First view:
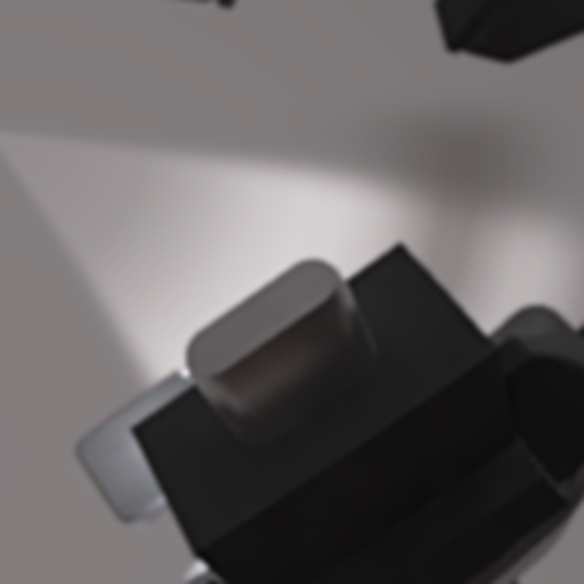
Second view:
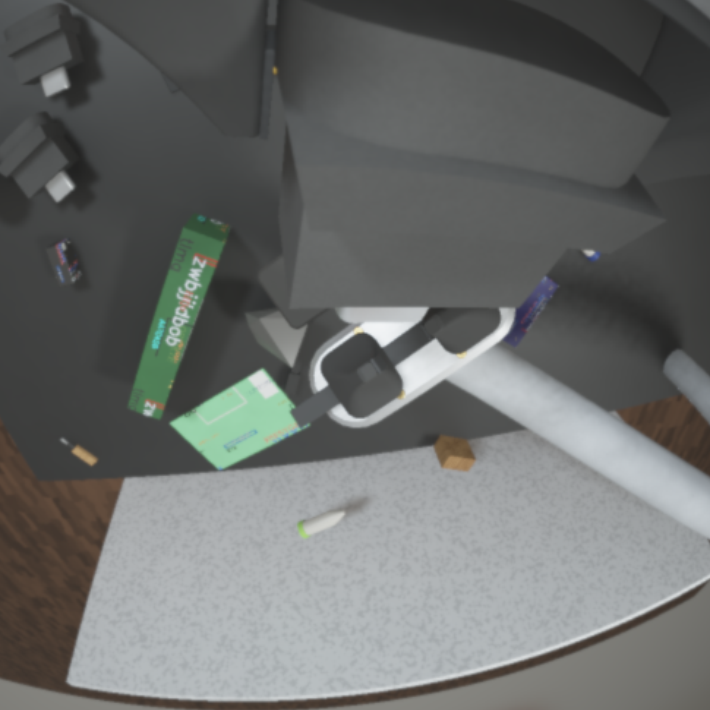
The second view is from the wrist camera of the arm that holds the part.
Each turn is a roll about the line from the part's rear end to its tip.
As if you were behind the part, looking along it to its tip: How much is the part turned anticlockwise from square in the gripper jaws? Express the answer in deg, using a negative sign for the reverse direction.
5
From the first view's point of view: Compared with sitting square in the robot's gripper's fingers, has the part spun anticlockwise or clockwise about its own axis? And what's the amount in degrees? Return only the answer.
Clockwise, 5°
